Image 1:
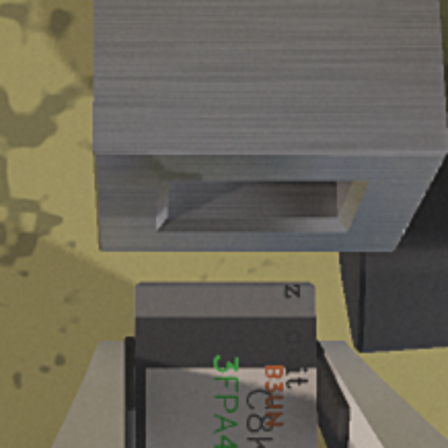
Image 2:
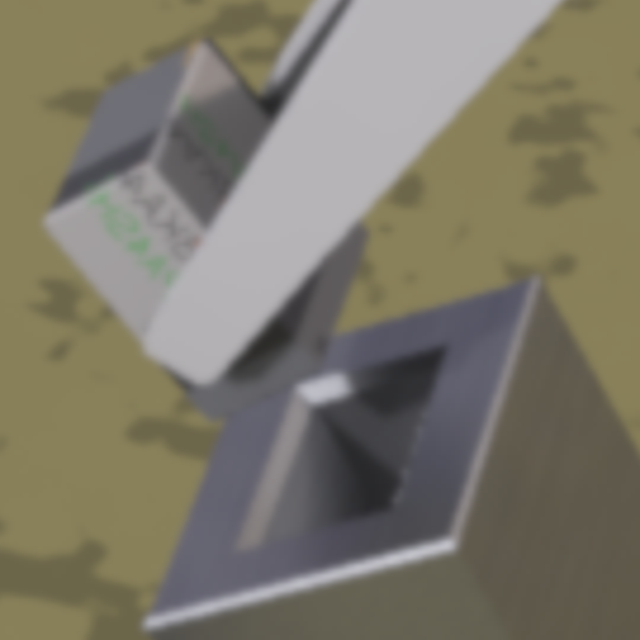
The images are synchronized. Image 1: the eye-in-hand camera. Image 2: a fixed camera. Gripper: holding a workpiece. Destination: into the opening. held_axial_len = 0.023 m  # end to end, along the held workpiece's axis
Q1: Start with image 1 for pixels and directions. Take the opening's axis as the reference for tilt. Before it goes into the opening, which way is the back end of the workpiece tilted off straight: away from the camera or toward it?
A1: The back end is tilted 10° away from the camera.
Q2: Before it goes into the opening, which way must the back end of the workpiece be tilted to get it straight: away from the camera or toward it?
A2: The back end must be tilted 10° toward the camera.
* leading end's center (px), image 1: (221, 290)
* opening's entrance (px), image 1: (257, 207)
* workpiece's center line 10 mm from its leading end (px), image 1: (222, 382)
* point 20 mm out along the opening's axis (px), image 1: (262, 384)
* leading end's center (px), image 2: (294, 330)
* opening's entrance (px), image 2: (343, 445)
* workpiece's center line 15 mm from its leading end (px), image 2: (182, 195)
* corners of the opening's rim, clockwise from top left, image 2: (305, 391), (434, 355), (384, 502), (251, 538)
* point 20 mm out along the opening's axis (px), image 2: (229, 252)
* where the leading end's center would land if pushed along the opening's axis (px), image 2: (346, 418)
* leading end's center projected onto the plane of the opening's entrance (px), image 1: (220, 210)
